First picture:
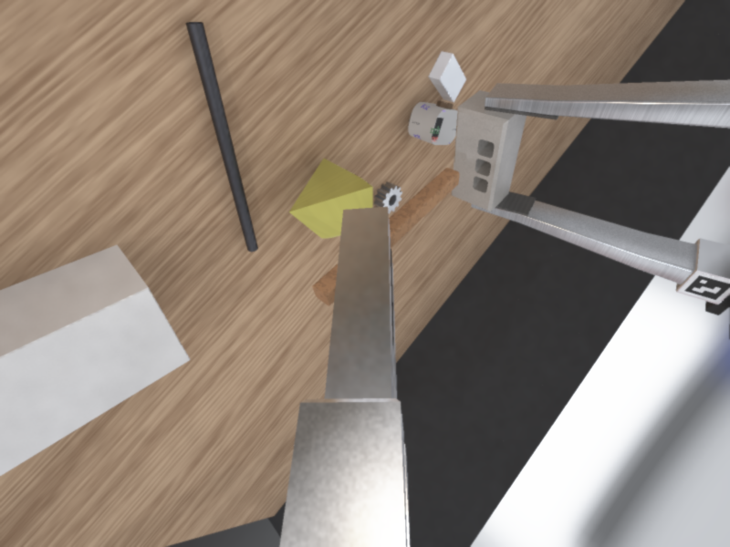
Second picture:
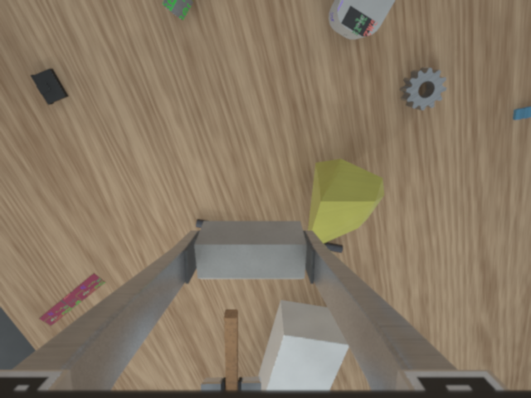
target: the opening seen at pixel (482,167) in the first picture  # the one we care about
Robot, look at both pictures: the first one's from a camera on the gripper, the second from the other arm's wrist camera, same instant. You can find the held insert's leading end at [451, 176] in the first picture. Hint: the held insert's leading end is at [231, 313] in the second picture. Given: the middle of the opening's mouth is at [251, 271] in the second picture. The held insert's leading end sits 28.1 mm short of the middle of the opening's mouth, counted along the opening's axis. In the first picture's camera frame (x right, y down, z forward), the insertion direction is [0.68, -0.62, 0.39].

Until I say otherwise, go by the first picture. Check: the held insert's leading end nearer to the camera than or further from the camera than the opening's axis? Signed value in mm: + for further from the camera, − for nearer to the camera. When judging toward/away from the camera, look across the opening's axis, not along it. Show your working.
The first picture: tip at [451, 176], opening at [482, 167]
The second picture: tip at [231, 313], opening at [251, 271]
Let g be the gap along the axis, d the offset away from the first picture's camera, and s the offset downward in the first picture
s ≈ -6.8 mm
In the first picture it looks 11.8 mm out along the axis: 0.67 g + 0.74 d + 0.02 s = 11.8
In the second picture it looks 22.9 mm out along the axis: 0.83 g - 0.3 d + 0.47 s = 22.9
Solving: g = 28.1 mm, d = -9.3 mm
=> -9.3
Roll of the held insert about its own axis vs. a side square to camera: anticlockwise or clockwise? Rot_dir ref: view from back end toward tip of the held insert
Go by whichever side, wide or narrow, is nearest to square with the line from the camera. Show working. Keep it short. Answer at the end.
Across its tip, its midline runs from [444, 173] to [459, 179]
Square to the camera, that would run from [446, 170] to [457, 182]
So it's rolled about 34° anticlockwise
=> Anticlockwise
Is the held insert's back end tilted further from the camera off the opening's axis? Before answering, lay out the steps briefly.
Tip at [451, 176]
50 mm back along its center line: [381, 240]
If it were straight, that would be at [378, 241]
The difference has a component of 2.4 px nearer to the camera
At about 1.22 px/mm, that's 2.4 / 1.22 = 2.0 mm
Its back end leans asin(2.0 / 50) = 2° that way, so its tip points further from the camera
=> No
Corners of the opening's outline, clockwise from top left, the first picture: [476, 157], [491, 162], [489, 177], [474, 172]
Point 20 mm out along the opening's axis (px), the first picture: [460, 188]
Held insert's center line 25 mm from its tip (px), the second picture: [231, 348]
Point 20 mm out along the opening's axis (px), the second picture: [251, 302]
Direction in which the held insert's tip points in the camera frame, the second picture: [0.02, -0.93, -0.36]
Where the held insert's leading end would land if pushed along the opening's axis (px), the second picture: [229, 271]
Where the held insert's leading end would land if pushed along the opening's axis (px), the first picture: [485, 146]
